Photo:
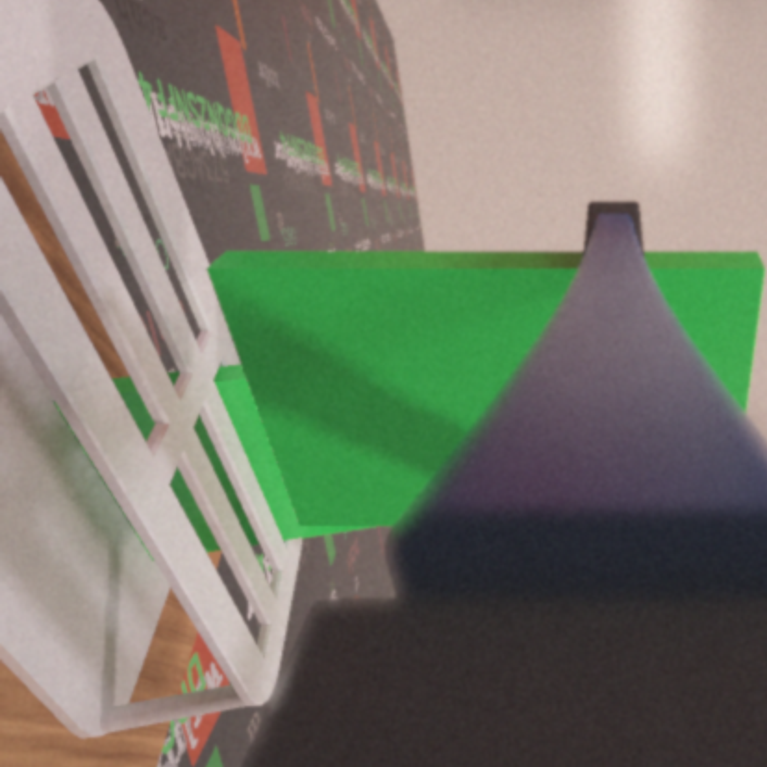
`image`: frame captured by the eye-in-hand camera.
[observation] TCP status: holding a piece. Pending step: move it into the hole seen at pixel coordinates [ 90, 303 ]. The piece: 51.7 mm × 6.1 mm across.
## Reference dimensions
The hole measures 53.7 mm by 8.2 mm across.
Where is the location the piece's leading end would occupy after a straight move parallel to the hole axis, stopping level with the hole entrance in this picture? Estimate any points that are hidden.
(132, 419)

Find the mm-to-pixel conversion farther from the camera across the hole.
3.7

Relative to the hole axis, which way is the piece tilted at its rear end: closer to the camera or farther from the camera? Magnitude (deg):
Closer, 11 degrees

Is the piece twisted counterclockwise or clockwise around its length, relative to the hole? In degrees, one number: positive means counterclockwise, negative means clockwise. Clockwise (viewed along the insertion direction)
-3

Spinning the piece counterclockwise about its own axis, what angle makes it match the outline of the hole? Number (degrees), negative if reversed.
3

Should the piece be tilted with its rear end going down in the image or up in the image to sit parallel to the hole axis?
Up

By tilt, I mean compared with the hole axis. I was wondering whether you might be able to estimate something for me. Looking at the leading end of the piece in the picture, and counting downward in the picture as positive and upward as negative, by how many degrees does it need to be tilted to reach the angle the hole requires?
+6°

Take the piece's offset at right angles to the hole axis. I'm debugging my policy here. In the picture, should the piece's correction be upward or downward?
Upward

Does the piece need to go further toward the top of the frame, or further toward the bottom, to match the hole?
Further toward the top

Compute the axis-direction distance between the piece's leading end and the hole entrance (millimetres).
20.4 mm

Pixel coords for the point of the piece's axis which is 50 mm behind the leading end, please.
(563, 403)

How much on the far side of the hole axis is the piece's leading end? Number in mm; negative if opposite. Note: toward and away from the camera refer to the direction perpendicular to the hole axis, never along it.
5.5

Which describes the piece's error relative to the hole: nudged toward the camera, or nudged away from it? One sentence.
It's nudged away from the camera.

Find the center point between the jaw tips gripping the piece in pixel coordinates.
(613, 379)
